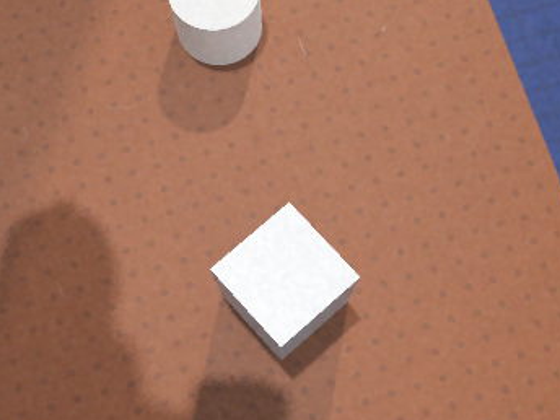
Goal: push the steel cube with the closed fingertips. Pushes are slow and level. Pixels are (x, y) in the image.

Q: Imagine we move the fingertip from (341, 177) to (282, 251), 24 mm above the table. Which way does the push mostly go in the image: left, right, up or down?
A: down

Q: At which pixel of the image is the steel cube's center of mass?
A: (285, 286)

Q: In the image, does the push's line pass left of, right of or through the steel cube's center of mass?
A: Left of it

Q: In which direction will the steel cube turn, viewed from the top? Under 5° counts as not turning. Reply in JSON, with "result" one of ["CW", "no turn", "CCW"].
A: {"result": "CCW"}
